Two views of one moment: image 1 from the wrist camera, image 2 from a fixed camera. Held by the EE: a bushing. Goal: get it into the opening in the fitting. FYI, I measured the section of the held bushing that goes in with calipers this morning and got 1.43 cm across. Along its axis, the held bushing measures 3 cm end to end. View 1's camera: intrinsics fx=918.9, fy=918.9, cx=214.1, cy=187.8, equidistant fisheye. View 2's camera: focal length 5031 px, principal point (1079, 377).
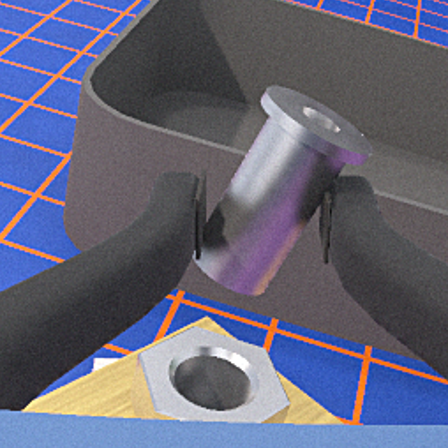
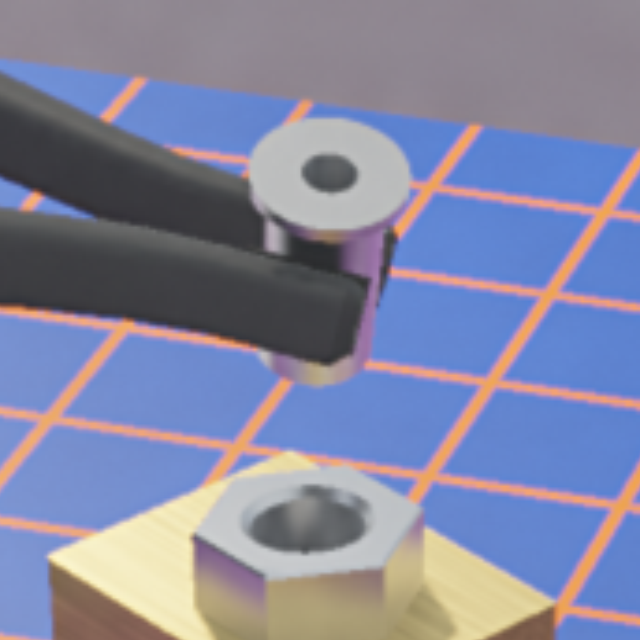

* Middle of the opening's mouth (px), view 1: (214, 377)
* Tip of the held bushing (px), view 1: (228, 267)
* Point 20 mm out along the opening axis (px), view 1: (237, 293)
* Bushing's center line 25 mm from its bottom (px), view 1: (304, 145)
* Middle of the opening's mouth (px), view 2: (307, 519)
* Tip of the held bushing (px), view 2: (313, 344)
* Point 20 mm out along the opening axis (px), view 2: (303, 381)
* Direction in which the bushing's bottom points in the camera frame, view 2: [-0.17, 0.68, 0.71]
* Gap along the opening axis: 24.1 mm
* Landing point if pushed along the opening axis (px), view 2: (319, 509)
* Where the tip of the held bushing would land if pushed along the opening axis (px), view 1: (201, 371)

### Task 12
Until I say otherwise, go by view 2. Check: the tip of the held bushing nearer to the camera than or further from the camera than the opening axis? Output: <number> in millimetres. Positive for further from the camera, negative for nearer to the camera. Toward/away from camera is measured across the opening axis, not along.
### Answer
2.2

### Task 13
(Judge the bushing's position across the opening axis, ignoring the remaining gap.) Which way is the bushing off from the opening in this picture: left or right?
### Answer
right

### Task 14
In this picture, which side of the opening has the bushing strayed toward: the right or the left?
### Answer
It has strayed toward the right.

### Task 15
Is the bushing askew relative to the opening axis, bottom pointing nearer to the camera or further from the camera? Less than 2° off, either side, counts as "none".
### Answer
Further

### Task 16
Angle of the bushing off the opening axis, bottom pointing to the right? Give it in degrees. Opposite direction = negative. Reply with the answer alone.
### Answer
-5

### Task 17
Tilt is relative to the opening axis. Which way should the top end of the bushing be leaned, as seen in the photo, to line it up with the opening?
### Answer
Left

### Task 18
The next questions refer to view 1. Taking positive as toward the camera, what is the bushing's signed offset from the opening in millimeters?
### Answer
-0.8 mm

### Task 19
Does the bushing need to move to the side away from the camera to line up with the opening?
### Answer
No
